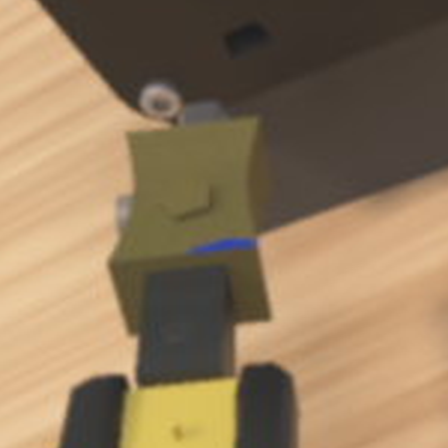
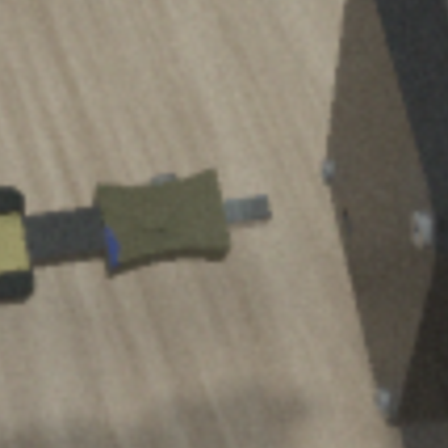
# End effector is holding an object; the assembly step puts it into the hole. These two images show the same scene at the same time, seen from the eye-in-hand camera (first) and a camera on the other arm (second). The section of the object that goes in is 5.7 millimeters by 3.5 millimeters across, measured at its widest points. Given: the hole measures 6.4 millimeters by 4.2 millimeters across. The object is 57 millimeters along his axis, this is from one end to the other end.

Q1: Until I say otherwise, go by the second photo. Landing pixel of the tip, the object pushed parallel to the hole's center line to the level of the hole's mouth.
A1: (344, 200)
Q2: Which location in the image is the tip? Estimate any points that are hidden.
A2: (268, 208)
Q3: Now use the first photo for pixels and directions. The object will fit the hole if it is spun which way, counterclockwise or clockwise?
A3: counterclockwise
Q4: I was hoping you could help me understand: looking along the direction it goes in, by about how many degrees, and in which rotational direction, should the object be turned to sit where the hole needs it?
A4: 21° counterclockwise
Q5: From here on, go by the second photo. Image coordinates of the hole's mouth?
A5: (347, 223)
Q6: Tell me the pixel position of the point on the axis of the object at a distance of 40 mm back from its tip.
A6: (52, 239)
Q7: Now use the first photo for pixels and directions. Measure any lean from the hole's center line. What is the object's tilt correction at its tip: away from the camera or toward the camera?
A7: The tip needs 6° toward the camera.
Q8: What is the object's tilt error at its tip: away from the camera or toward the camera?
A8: The tip is off by 6° away from the camera.
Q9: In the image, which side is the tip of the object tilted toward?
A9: Left
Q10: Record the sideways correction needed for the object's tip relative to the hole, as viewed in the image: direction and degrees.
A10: Right, 3°
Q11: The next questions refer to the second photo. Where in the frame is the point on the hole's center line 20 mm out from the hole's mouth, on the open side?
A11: (241, 234)
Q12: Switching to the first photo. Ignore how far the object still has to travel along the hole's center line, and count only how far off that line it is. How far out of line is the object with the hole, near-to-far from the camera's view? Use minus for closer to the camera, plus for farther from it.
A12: +1 mm
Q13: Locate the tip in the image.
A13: (203, 114)
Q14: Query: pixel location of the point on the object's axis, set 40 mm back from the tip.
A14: (187, 357)
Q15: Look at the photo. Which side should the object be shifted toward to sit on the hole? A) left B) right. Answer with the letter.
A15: B
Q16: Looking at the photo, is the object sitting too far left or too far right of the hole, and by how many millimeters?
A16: Too far left, 4 mm
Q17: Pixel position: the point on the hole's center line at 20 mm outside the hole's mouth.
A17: (235, 145)
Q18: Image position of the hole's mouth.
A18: (246, 40)
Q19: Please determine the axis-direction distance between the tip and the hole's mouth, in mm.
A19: 14 mm
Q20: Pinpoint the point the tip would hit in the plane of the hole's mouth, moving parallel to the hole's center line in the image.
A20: (213, 40)
